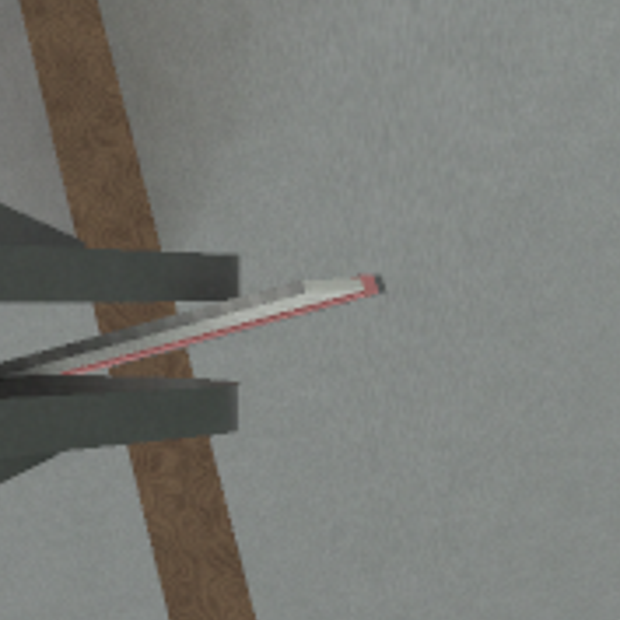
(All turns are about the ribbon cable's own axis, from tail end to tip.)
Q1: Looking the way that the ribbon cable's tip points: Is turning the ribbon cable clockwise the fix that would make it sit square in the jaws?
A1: yes
